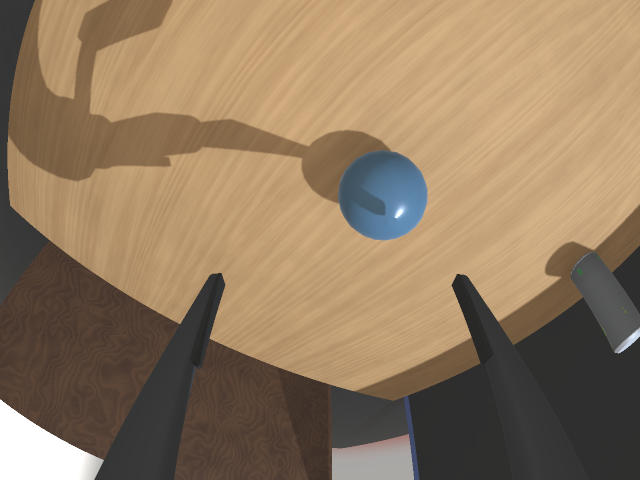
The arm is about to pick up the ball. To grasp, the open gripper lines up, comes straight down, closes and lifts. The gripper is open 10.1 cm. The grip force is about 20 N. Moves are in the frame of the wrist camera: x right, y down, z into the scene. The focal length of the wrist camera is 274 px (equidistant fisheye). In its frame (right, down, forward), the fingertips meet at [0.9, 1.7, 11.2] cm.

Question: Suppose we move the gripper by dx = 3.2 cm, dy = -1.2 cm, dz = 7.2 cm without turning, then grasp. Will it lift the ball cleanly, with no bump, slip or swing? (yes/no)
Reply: no

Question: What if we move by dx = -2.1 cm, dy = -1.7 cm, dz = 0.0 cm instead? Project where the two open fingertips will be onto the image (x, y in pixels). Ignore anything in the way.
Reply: [181, 238] and [411, 241]

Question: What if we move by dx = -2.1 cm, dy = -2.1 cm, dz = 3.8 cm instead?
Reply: [212, 232] and [389, 234]
